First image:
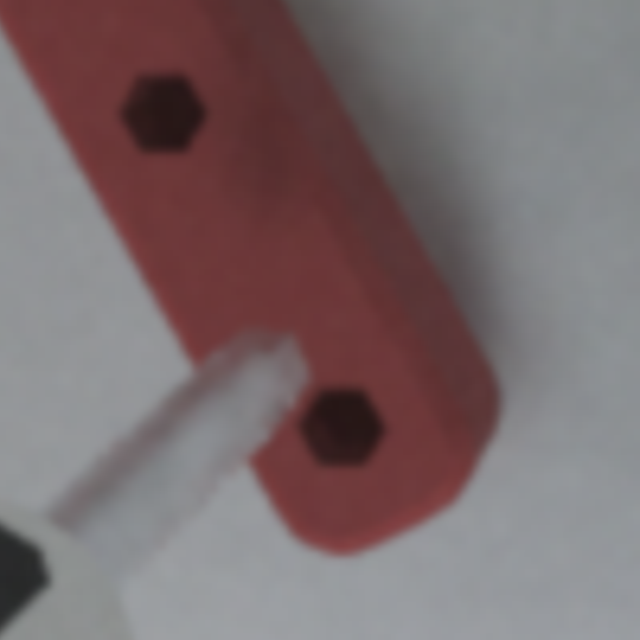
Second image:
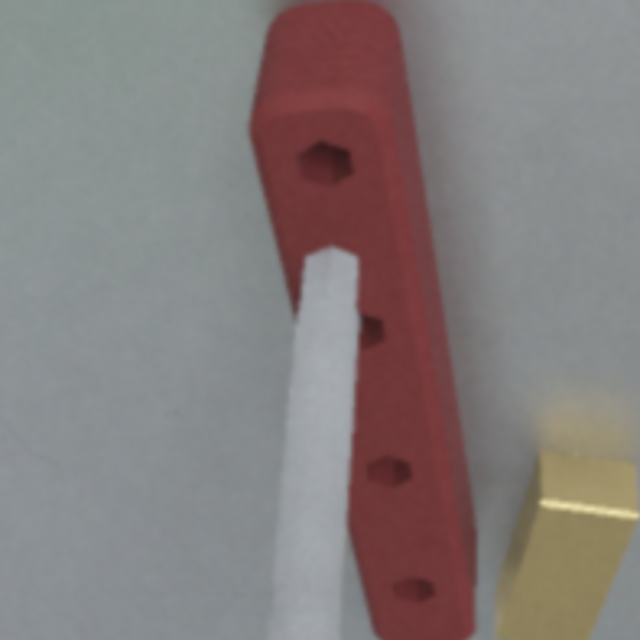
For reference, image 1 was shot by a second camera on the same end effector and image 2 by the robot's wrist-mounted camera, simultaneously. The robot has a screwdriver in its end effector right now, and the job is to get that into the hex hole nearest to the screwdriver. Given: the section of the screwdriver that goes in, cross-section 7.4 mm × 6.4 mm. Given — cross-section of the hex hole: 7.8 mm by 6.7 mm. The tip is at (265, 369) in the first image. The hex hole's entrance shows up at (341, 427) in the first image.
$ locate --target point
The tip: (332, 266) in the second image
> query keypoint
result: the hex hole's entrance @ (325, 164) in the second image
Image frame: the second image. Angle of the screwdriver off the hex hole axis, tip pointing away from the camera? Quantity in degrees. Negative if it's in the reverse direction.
0
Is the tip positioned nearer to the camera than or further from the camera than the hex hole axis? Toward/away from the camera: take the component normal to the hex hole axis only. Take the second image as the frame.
Further
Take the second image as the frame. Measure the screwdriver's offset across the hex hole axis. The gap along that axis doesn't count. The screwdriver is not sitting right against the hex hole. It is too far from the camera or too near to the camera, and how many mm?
Too far from the camera, by 7.7 mm.
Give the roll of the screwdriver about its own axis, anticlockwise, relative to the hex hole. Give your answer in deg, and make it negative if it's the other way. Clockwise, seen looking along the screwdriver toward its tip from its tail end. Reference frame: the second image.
-7
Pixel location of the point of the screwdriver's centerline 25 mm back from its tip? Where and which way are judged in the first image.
(199, 434)
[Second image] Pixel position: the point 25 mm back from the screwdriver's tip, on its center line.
(320, 407)
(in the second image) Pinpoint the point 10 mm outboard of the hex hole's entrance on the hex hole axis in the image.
(319, 213)
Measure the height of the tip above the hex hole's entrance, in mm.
11.0
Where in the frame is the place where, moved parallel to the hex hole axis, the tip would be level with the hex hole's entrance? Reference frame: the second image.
(338, 212)
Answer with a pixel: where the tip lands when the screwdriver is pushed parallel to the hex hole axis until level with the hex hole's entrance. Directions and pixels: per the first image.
(289, 345)
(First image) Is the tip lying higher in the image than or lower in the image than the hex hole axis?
Higher
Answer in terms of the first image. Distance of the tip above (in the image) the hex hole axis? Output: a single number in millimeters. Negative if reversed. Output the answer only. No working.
+6.7
